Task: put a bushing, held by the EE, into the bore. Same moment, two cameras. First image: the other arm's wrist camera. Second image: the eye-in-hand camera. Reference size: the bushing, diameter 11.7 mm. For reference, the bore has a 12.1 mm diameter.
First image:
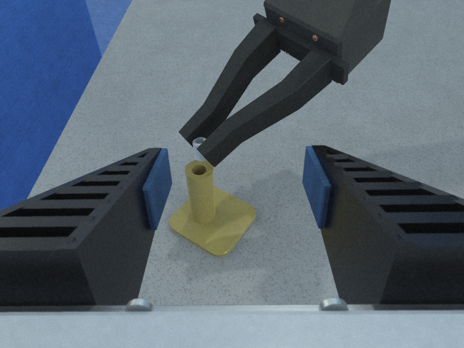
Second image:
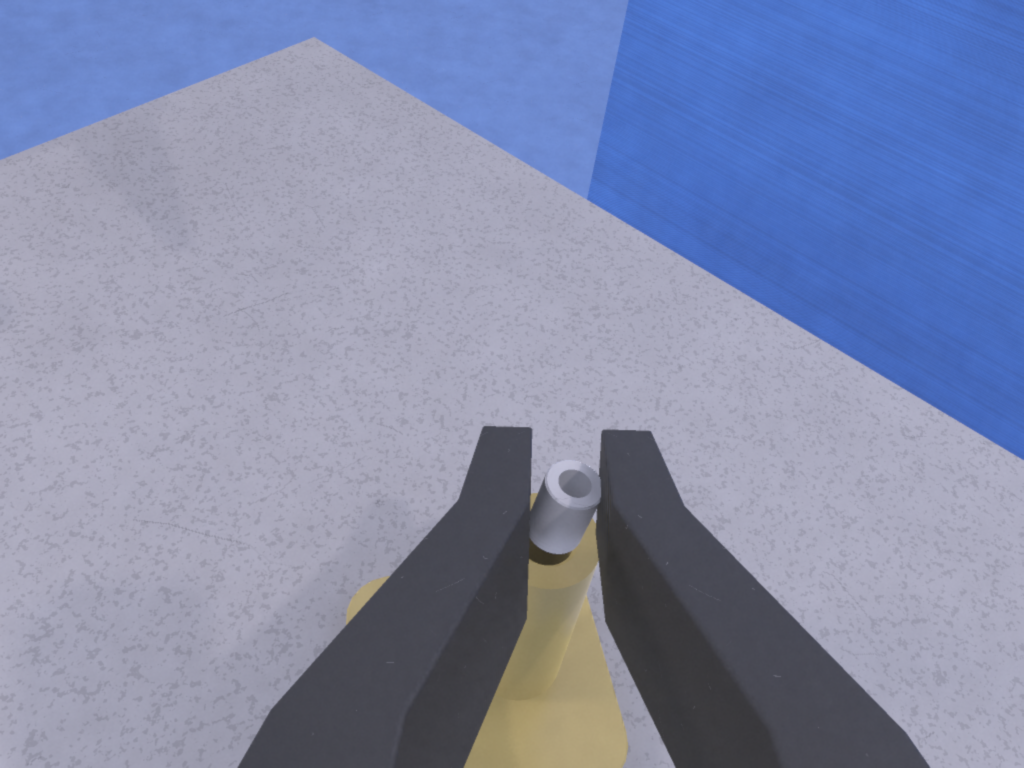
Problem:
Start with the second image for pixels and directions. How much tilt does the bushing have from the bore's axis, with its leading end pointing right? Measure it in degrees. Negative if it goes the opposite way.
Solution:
-6
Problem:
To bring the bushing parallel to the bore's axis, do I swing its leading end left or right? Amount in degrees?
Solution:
right, 6°
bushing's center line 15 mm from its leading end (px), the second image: [573, 486]
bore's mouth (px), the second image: [546, 538]
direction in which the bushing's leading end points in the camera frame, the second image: [-0.22, 0.66, 0.72]
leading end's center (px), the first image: [202, 156]
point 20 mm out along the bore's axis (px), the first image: [197, 151]
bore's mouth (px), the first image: [199, 169]
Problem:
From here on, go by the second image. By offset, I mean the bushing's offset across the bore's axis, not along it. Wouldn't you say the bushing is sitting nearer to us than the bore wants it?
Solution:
Yes
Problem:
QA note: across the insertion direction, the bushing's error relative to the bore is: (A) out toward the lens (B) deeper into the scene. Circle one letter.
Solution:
A
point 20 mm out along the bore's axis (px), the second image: [560, 487]
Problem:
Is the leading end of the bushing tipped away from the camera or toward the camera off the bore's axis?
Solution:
toward
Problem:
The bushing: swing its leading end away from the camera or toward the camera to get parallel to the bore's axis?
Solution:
away
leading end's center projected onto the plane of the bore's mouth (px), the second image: [546, 557]
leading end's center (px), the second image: [554, 528]
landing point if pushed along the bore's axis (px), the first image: [203, 166]
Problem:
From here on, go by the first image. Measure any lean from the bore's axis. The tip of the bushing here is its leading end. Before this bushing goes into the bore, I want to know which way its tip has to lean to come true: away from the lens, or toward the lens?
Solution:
Away from the lens
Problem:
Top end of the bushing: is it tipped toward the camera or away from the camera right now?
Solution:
away
